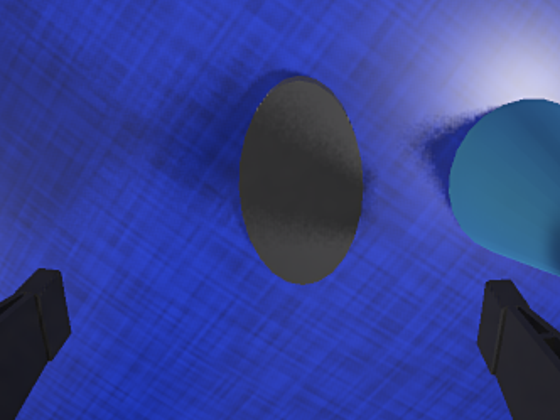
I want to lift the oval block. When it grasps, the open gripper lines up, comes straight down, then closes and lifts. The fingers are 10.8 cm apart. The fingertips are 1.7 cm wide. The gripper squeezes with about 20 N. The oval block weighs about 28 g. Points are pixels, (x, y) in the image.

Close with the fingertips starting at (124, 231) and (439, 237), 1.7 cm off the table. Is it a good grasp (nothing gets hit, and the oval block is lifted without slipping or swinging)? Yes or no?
No
